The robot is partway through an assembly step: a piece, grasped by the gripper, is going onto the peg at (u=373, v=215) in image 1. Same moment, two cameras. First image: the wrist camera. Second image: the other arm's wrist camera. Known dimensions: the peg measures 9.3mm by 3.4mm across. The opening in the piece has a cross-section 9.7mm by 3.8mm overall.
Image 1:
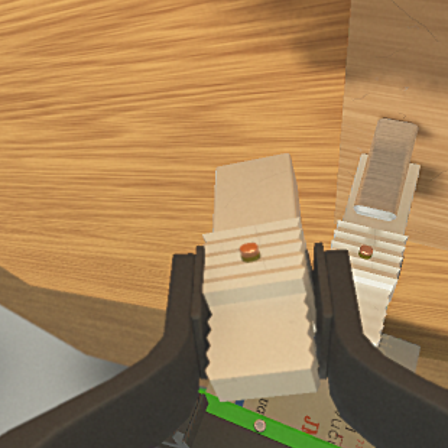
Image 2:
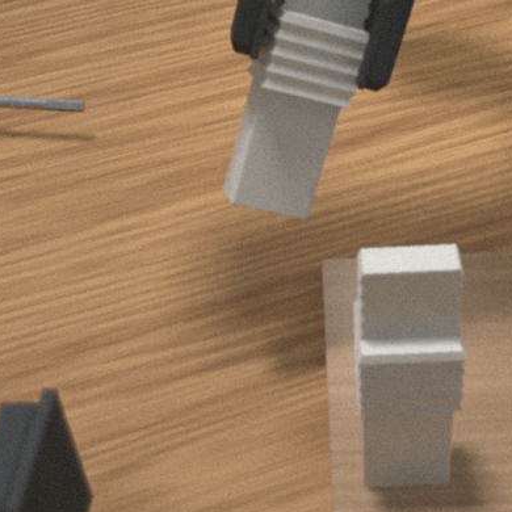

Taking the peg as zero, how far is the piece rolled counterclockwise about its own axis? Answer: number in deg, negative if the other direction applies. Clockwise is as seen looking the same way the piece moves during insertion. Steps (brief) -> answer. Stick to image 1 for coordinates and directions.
Across its leading end, its midline runs from (220, 183) to (293, 169)
Matched to the peg, that would run from (219, 178) to (294, 175)
So it's rolled about 11° counterclockwise
=> 11
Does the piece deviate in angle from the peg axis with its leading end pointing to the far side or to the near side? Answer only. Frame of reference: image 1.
Far side
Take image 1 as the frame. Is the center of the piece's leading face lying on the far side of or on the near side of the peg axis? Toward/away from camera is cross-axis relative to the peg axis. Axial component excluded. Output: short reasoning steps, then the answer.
Image 1: leading end at (256, 176), peg at (373, 215)
Image 2: leading end at (264, 204), peg at (397, 286)
Let g be the gap along the axis, d the offset away from image 1's camera, and s the offset to the right in image 1
s ≈ -25.2 mm
In image 1 it looks -2.1 mm out along the axis: 0.88 g + 0.47 d + 0.05 s = -2.1
In image 2 it looks 14.8 mm out along the axis: 0.76 g - 0.65 d - 0.03 s = 14.8
Solving: g = 6.5 mm, d = -14.0 mm
=> Near side
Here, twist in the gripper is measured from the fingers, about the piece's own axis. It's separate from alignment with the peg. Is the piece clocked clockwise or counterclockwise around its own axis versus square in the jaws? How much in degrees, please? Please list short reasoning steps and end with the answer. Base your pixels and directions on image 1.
Across its leading end, its midline runs from (220, 183) to (293, 169)
Square in the fingers, that would run from (219, 178) to (294, 175)
So it's rolled about 11° counterclockwise
=> Counterclockwise, 11°
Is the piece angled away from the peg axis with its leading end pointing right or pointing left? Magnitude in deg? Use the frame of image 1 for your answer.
Left, 16°
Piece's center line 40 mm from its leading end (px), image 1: (261, 340)
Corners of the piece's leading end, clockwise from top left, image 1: (215, 166), (289, 151), (297, 186), (226, 200)
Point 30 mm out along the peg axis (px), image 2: (399, 142)
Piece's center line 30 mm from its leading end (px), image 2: (310, 44)
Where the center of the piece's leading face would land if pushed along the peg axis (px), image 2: (267, 232)
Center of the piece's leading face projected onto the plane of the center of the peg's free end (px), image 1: (266, 150)
